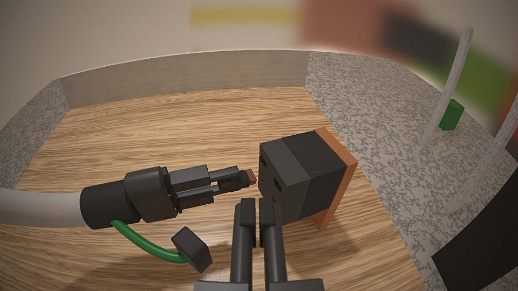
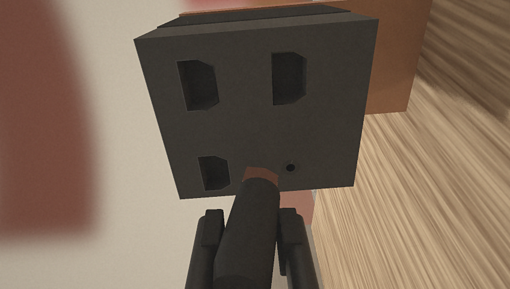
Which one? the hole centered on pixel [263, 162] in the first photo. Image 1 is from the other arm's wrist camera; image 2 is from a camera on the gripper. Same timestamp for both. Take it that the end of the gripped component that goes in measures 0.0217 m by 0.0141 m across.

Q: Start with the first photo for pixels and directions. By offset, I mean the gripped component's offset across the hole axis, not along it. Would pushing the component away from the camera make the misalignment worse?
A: Yes
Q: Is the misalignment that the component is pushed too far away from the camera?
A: Yes
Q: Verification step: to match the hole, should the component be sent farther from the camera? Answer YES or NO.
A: NO
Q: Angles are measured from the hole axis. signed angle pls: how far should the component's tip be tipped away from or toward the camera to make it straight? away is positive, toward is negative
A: -9°
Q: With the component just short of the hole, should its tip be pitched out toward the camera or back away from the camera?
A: Out toward the camera
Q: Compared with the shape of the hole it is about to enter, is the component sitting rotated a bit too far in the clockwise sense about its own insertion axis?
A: Yes
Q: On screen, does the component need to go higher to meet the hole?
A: Yes
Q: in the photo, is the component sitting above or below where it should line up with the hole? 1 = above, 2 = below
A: 2
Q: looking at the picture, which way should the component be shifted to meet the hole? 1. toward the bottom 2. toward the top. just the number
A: 2
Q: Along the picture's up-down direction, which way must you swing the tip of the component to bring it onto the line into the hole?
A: Upward
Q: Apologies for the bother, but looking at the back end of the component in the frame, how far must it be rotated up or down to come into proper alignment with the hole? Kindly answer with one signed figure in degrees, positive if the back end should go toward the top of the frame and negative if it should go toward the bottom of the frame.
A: -6°
